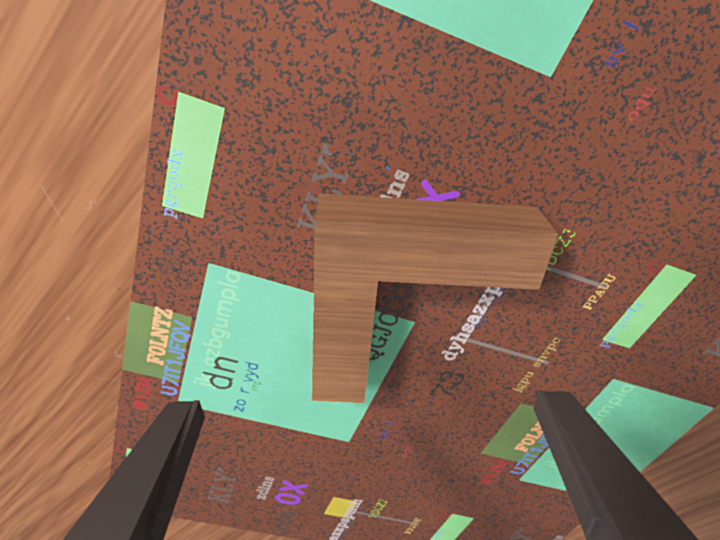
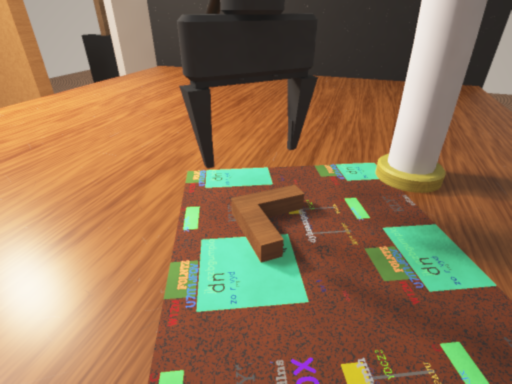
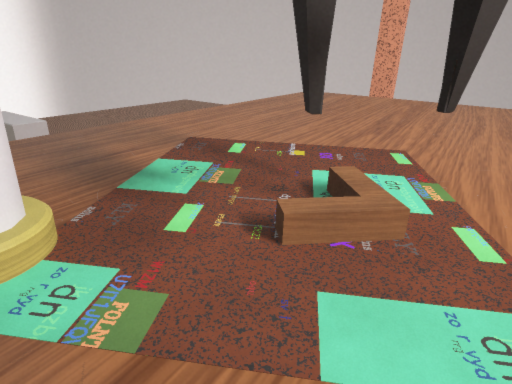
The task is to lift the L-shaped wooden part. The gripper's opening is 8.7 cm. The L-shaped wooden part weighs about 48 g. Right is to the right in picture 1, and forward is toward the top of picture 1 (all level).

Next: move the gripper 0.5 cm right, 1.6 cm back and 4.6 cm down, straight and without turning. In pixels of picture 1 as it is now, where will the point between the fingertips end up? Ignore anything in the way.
(378, 335)

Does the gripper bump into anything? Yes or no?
No

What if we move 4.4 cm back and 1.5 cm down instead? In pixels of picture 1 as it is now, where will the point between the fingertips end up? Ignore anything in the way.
(366, 457)

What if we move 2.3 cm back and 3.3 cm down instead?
(365, 373)
